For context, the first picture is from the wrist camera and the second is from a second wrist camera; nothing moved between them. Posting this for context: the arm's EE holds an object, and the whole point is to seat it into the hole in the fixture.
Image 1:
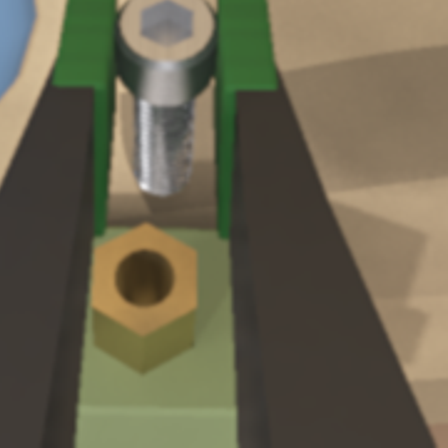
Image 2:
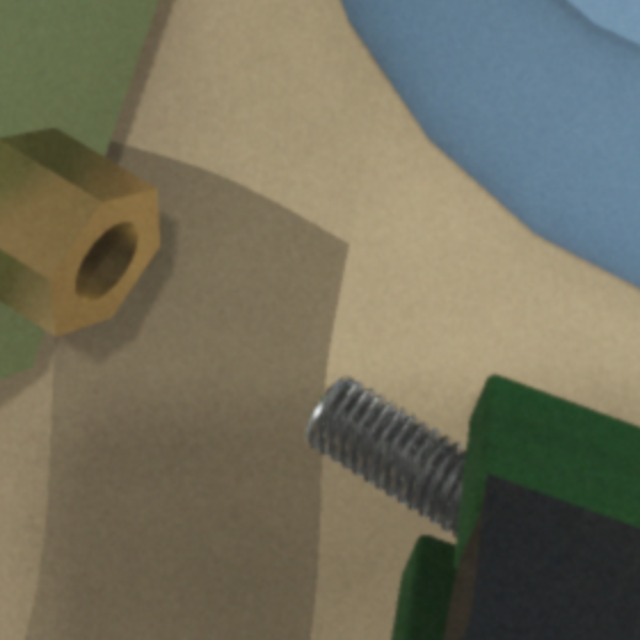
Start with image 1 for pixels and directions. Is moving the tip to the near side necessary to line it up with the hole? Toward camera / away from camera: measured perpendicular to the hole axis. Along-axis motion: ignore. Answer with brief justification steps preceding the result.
Image 1: tip at (162, 169), hole at (144, 277)
Image 2: tip at (327, 409), hole at (107, 262)
Let g be the gap along the axis, d the offset away from image 1's camera, and s the offset to the right in image 1
s ≈ 2.2 mm
In image 1 it looks 13.7 mm out along the axis: 0.44 g + 0.9 d - 0.01 s = 13.7
In image 2 it looks 25.1 mm out along the axis: 0.89 g + 0.4 d + 0.23 s = 25.1
Solving: g = 26.6 mm, d = 2.2 mm
Final answer: yes

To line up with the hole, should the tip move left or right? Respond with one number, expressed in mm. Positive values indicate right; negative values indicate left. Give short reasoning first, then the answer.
Tip at (162, 169), hole at (144, 277)
Gap along the axis ≈ 26.7 mm
Pushed straight in, it lands at (159, 263)
Its miss has a component of 15.0 px right
Scale that way ≈ 6.75 px/mm
Offset = 15.0 / 6.75 = 2.2 mm
Final answer: -2.2
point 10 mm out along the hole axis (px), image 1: (145, 245)
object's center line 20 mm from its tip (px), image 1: (165, 85)
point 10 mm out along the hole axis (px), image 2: (186, 310)
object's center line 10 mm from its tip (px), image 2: (412, 461)
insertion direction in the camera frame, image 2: [-0.84, -0.47, 0.27]
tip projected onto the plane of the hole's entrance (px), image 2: (114, 276)

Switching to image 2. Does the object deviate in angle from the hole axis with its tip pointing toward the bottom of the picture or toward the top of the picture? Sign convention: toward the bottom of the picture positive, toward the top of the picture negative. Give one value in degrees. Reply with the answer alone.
0
